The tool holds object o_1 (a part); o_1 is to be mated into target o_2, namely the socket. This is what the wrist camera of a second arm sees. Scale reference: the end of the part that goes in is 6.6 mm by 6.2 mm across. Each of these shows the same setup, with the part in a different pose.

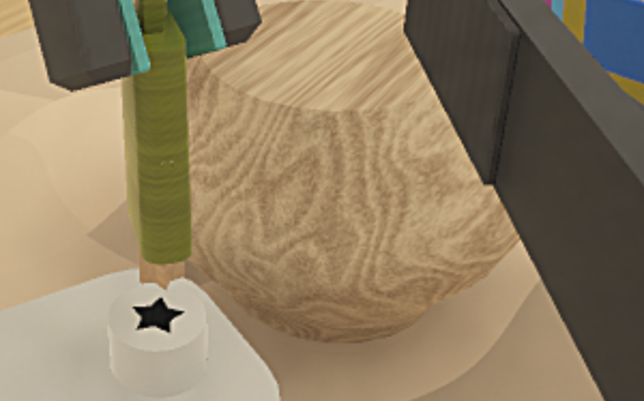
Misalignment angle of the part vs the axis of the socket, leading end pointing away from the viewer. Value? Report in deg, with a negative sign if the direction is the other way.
0

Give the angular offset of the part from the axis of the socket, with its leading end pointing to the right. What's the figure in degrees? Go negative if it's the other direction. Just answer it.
0

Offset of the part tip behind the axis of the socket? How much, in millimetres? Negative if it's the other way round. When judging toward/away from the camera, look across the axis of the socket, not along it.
-2
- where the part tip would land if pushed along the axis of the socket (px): (163, 326)
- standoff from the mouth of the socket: 9 mm

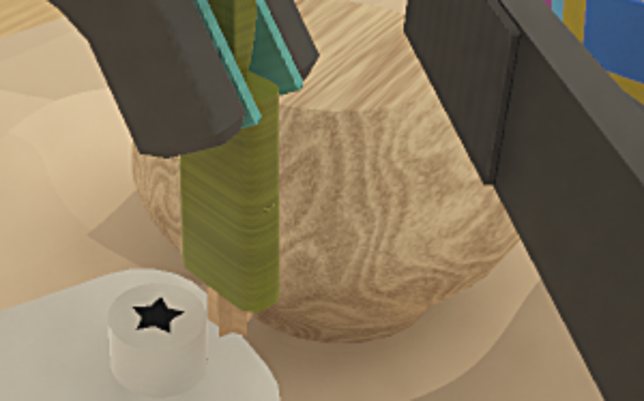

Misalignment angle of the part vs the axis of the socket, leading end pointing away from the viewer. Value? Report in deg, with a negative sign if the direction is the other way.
0

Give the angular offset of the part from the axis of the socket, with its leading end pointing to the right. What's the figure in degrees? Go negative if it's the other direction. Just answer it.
0

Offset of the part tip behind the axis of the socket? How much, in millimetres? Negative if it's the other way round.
-3
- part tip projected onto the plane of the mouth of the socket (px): (231, 331)
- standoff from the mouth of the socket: 1 mm

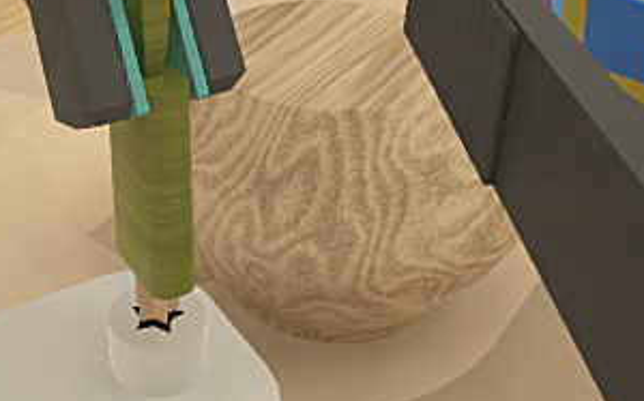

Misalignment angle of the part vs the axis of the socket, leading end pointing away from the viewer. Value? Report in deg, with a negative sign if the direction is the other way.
0

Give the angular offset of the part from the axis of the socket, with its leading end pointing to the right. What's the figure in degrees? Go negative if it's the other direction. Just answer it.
0

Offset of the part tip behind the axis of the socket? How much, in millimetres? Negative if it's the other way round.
0
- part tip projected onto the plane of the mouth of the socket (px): (156, 315)
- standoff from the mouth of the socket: 1 mm

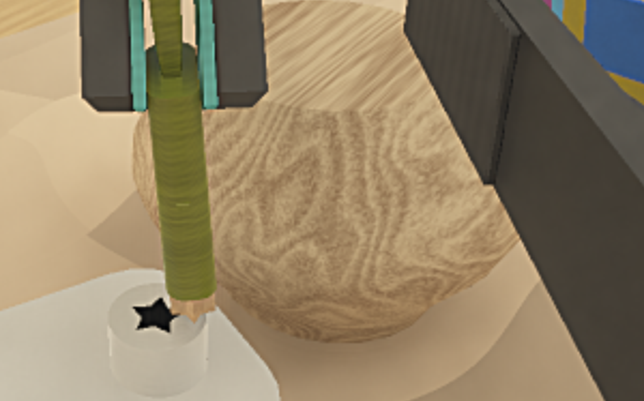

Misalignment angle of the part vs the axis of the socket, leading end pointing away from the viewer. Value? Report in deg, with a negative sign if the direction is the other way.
+1

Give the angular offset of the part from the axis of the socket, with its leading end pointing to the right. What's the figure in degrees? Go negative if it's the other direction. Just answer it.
+3

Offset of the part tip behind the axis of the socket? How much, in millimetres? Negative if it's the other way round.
0
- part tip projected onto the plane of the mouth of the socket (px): (193, 316)
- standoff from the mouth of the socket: 2 mm

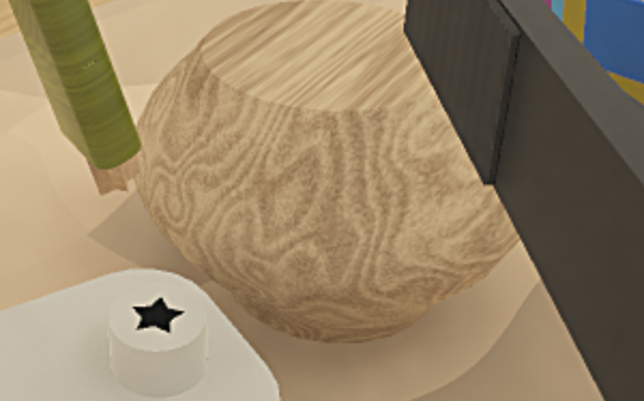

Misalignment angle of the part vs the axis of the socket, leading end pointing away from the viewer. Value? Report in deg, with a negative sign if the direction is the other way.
+5

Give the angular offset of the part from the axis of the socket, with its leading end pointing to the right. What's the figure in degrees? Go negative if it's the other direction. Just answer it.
+15

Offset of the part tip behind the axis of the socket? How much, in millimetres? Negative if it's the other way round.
-2
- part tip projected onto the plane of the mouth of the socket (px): (125, 326)
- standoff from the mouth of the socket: 24 mm

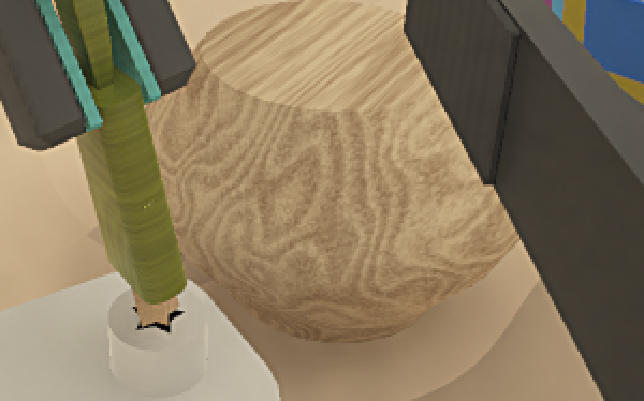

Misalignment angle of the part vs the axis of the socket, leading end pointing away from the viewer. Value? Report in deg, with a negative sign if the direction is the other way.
+1

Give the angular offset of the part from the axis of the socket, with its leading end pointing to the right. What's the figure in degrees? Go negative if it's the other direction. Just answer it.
+10

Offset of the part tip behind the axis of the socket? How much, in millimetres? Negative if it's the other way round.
0
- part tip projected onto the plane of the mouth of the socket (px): (157, 316)
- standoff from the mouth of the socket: 1 mm

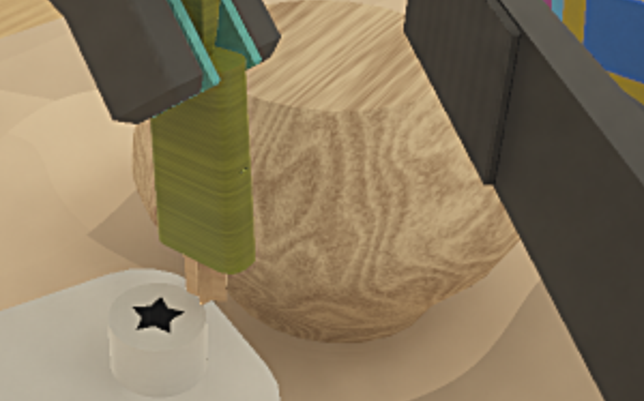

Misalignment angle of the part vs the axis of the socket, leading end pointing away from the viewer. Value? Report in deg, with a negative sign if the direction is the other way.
-2

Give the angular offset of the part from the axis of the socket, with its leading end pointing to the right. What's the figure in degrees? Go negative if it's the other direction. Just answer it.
+2

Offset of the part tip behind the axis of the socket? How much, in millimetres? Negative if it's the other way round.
+4
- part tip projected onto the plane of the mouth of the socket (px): (209, 296)
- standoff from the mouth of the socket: 1 mm

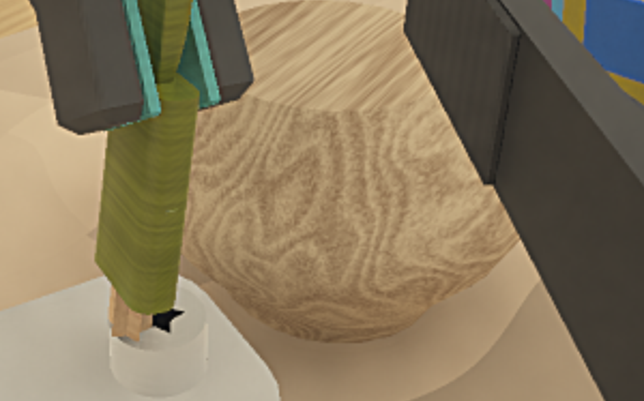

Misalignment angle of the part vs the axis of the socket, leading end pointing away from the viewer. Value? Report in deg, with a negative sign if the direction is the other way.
-4

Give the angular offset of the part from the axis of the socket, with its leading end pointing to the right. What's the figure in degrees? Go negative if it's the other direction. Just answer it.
-8

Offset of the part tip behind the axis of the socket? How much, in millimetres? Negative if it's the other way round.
-3
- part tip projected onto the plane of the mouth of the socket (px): (128, 332)
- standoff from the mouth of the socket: 1 mm
